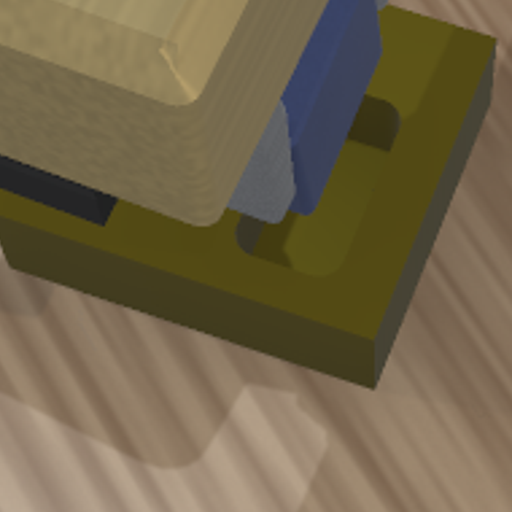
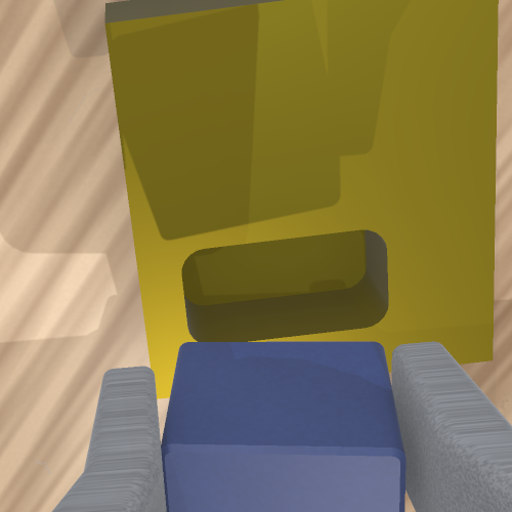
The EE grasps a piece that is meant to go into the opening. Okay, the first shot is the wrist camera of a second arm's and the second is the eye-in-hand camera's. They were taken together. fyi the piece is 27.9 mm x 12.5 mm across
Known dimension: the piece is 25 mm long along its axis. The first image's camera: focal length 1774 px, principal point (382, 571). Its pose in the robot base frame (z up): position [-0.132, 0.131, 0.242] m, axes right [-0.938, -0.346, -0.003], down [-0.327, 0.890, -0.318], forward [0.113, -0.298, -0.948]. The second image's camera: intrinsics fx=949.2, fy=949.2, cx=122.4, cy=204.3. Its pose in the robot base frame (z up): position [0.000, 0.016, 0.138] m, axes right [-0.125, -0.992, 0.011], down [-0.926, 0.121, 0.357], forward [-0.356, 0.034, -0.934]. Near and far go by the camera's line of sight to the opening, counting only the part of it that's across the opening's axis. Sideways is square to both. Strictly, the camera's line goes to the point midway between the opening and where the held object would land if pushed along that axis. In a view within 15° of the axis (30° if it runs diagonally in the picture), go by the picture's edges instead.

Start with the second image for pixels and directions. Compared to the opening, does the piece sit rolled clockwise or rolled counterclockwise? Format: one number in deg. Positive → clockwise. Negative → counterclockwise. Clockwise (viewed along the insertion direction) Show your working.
Across its leading end, its midline runs from (186, 377) to (378, 378)
Matched to the opening, that would run from (186, 380) to (378, 375)
So it's rolled about 2° clockwise
Final answer: +2

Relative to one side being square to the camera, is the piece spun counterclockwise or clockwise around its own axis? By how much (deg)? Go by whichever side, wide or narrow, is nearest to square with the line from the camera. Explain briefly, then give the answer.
Across its leading end, its midline runs from (186, 377) to (378, 378)
Square to the camera, that would run from (186, 375) to (378, 380)
So it's rolled about 2° counterclockwise
Final answer: 2 deg counterclockwise

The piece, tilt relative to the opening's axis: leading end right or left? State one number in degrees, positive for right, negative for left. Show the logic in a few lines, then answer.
Leading end at (280, 378)
20 mm back along its center line: (281, 468)
If it were straight, that would be at (308, 466)
The difference has a component of 26.6 px left
At about 8.36 px/mm, that's 26.6 / 8.36 = 3.2 mm
Its rear end leans asin(3.2 / 20) = 9° that way, so its leading end points right
Final answer: +9
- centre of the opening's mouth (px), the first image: (318, 176)
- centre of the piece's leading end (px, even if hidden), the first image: (308, 118)
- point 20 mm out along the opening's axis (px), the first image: (313, 104)
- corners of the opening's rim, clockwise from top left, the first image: (303, 74), (408, 107), (334, 283), (226, 247)
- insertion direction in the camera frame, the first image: [0.00, 0.32, 0.95]
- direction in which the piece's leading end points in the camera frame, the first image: [0.06, 0.17, 0.98]
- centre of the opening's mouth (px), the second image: (285, 289)
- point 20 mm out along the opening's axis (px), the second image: (309, 350)
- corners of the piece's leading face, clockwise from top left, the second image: (183, 343), (379, 343), (378, 413), (188, 411)
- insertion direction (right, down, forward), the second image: [-0.01, -0.36, 0.93]
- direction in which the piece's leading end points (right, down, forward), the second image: [0.15, -0.37, 0.92]
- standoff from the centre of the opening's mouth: 24.2 mm
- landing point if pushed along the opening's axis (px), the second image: (256, 299)
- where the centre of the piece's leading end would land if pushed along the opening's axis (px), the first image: (315, 205)
